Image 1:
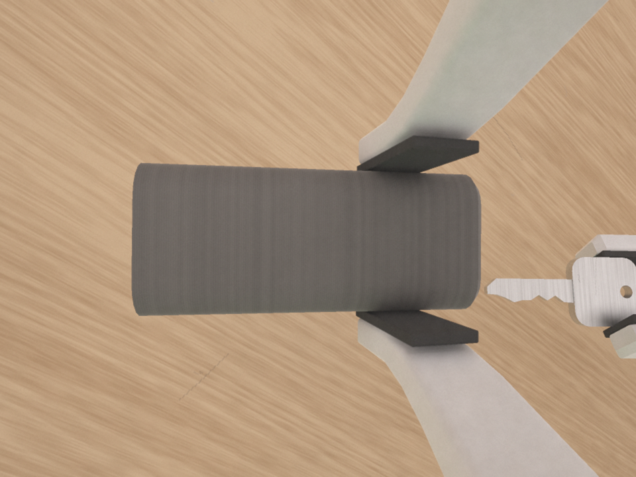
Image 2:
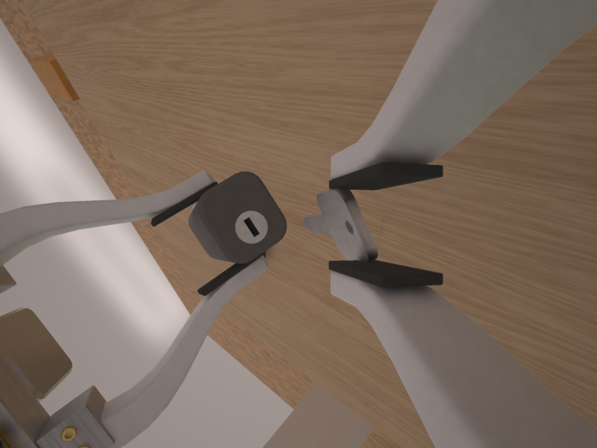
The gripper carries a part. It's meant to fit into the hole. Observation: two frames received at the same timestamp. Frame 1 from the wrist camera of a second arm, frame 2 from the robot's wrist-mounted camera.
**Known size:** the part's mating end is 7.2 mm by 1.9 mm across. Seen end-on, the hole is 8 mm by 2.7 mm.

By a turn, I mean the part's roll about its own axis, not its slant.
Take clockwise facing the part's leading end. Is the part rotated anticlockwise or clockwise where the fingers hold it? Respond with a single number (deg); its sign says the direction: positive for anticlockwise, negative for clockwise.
-26

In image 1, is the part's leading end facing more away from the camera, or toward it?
Toward
